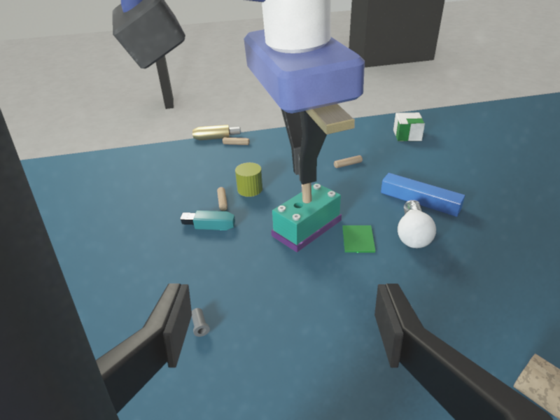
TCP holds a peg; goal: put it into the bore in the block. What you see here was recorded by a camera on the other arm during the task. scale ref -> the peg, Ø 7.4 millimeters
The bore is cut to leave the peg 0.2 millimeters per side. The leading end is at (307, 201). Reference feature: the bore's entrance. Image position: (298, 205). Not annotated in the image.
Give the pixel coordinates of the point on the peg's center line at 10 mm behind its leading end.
(306, 191)

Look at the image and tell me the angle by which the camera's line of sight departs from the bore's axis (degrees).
53.4

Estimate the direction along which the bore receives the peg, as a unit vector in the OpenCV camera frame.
[0.03, 0.79, 0.61]

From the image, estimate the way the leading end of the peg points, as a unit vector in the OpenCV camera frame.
[0.07, 0.78, 0.62]

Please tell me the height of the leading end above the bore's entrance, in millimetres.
5

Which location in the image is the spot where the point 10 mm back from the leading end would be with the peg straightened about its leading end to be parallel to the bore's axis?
(307, 190)

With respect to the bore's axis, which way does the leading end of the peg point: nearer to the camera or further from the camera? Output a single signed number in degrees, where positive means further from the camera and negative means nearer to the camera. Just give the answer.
0.7

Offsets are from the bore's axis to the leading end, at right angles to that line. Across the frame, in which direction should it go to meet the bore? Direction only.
left
